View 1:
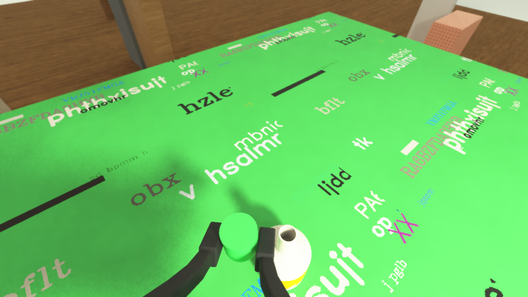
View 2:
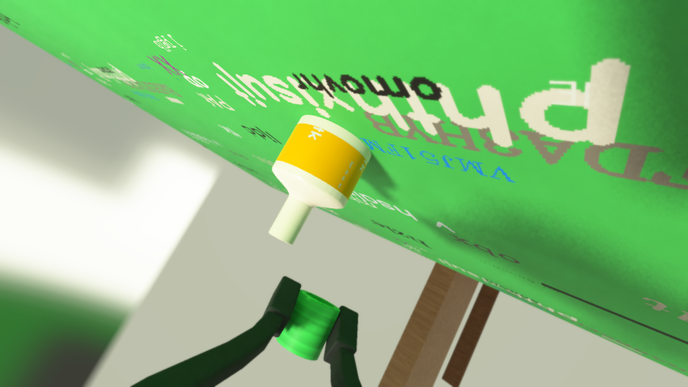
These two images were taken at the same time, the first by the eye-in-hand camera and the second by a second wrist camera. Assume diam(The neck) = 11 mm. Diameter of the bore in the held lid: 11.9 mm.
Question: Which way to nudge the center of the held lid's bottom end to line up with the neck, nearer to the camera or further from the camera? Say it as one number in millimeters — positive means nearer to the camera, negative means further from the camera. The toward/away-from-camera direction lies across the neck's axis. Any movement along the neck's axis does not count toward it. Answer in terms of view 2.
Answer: -11.6
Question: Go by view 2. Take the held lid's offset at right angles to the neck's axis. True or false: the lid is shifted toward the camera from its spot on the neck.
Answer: True
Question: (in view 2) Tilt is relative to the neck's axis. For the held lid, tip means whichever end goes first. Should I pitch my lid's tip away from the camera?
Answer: No.
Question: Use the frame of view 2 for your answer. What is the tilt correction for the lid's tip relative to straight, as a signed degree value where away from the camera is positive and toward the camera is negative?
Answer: -4°
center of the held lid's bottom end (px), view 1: (241, 244)
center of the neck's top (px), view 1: (288, 233)
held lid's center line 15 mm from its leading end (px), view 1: (239, 233)
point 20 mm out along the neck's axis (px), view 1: (291, 216)
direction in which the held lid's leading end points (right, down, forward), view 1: [0.00, 0.64, 0.77]
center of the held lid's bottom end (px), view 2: (320, 299)
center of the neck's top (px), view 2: (280, 238)
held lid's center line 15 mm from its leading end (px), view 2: (301, 339)
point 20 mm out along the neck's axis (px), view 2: (255, 283)
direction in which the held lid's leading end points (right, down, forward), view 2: [0.44, -0.87, 0.22]
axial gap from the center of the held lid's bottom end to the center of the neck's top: 12.0 mm
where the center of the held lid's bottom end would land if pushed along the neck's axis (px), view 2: (335, 270)
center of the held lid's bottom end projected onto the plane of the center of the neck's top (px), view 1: (242, 253)
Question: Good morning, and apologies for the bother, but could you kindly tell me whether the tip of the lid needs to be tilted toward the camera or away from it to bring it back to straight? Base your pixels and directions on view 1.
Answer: Toward
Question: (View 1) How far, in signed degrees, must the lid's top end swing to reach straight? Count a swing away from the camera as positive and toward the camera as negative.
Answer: +4°
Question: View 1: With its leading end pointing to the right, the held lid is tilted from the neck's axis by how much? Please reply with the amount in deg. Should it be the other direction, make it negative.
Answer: 1
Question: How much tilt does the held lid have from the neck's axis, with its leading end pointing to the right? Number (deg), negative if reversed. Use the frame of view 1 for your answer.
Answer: 1
